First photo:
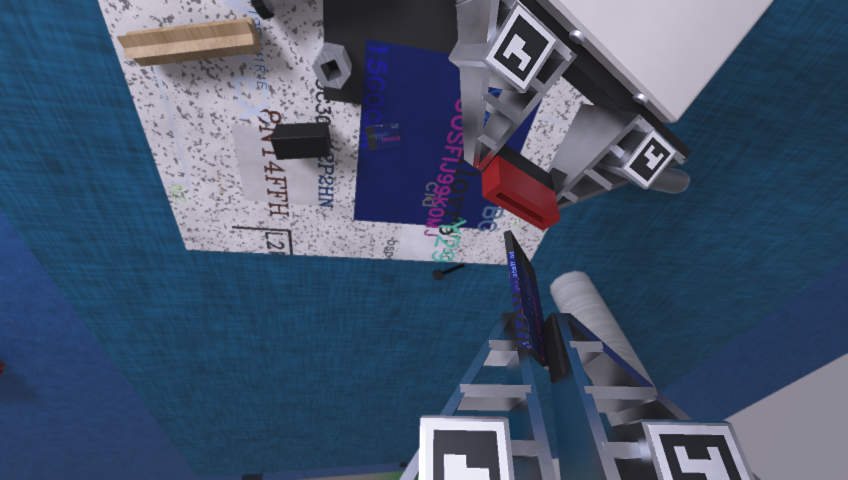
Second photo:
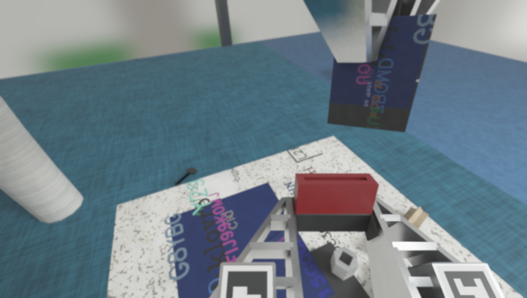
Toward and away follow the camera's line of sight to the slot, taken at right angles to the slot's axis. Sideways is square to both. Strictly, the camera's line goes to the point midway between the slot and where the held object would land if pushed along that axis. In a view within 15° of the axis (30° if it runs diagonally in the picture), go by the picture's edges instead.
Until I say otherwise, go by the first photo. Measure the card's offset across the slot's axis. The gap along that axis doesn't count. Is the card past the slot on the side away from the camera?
No

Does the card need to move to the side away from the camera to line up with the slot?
Yes

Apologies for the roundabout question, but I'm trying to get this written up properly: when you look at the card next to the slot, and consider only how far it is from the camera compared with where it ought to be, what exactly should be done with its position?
Move it farther from the camera

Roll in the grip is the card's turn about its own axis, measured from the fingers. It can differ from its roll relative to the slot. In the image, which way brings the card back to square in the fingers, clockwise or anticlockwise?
clockwise

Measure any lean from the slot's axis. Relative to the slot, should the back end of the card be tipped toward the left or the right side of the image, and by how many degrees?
Toward the left side, 2 degrees

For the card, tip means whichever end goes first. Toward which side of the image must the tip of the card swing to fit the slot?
Right

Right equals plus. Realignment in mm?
2.5 mm

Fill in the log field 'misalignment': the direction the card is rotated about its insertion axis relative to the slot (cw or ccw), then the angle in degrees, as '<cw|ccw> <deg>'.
cw 26

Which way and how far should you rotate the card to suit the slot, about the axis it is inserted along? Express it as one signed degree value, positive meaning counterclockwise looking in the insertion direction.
+26°

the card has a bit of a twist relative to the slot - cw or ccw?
cw
